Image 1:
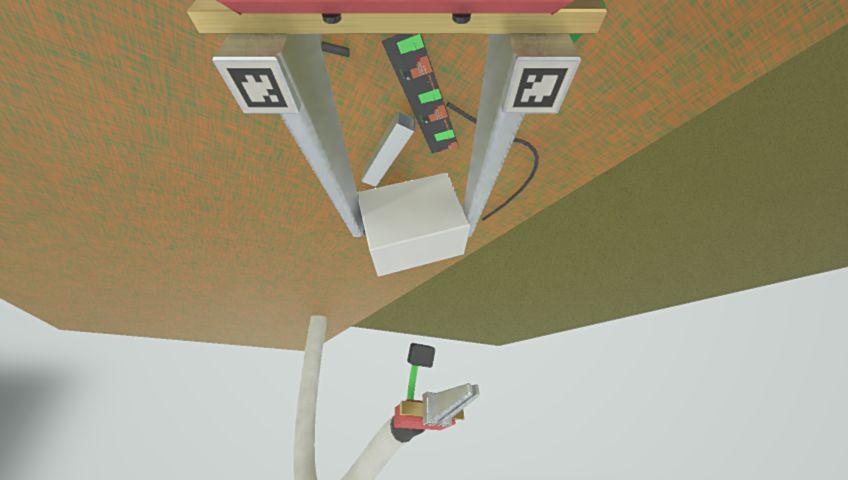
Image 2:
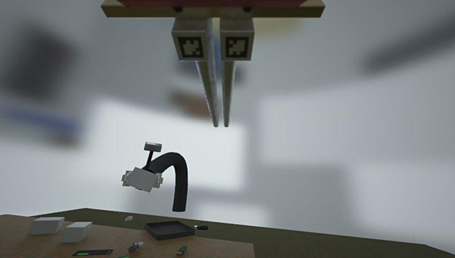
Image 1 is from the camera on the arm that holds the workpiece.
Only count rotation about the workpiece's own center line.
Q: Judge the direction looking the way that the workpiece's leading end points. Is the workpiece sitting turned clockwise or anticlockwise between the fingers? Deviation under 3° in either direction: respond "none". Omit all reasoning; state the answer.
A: Anticlockwise

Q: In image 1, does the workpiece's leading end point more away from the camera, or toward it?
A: Away

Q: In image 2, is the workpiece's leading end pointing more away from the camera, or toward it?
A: Toward

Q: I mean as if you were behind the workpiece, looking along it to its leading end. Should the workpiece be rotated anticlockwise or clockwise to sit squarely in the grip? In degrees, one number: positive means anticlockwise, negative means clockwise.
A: -16

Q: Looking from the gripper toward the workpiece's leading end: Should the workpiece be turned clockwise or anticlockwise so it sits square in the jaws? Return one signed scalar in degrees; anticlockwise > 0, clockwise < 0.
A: -16

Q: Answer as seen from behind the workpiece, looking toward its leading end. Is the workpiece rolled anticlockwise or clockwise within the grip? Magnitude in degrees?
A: 16° anticlockwise
